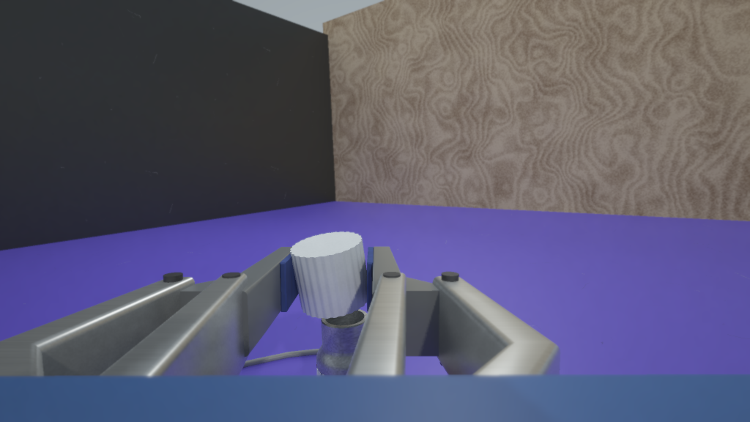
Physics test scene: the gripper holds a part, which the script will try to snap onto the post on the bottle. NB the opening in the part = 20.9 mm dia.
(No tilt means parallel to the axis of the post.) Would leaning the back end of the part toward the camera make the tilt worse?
Yes
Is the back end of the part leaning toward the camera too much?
Yes
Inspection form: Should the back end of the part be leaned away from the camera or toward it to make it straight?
The back end should be leaned 6° away from the camera.
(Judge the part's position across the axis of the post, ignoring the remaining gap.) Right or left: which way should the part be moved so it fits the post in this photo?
right
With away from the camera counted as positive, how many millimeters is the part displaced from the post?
-4 mm
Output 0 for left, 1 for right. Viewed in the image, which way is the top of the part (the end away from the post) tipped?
0
